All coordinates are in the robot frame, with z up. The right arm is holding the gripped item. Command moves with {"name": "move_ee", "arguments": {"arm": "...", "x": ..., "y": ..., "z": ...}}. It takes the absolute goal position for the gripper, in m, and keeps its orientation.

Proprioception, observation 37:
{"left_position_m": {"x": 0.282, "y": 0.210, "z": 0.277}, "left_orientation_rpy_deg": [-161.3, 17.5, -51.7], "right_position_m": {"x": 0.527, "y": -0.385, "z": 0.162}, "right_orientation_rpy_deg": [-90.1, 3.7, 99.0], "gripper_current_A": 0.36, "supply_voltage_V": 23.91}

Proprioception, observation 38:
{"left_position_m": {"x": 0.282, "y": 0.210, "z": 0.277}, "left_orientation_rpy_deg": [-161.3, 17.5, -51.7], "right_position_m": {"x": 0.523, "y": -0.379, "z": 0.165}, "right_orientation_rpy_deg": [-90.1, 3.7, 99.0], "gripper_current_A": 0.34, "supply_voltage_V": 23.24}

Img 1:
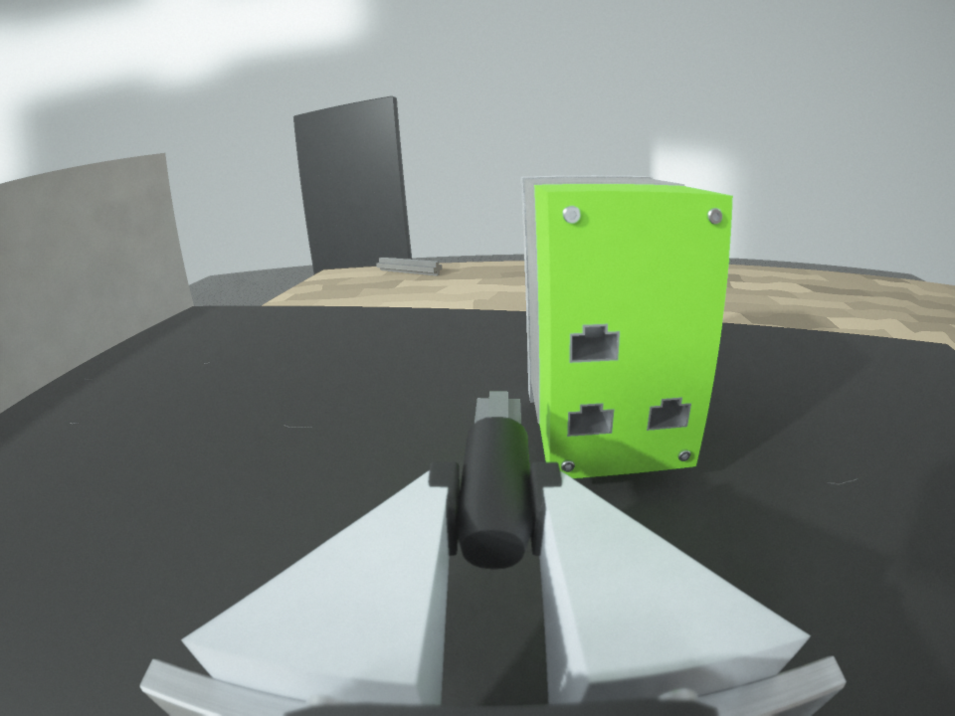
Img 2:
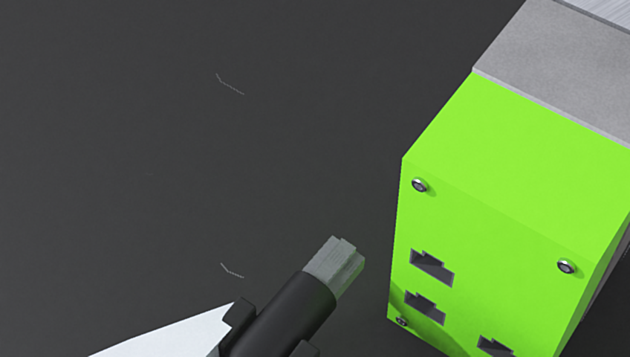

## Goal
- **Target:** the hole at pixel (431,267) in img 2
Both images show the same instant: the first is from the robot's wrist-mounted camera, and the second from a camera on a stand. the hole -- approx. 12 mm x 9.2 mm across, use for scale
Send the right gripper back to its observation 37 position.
{"name": "move_ee", "arguments": {"arm": "right", "x": 0.527, "y": -0.385, "z": 0.162}}
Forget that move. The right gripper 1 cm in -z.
{"name": "move_ee", "arguments": {"arm": "right", "x": 0.523, "y": -0.379, "z": 0.155}}
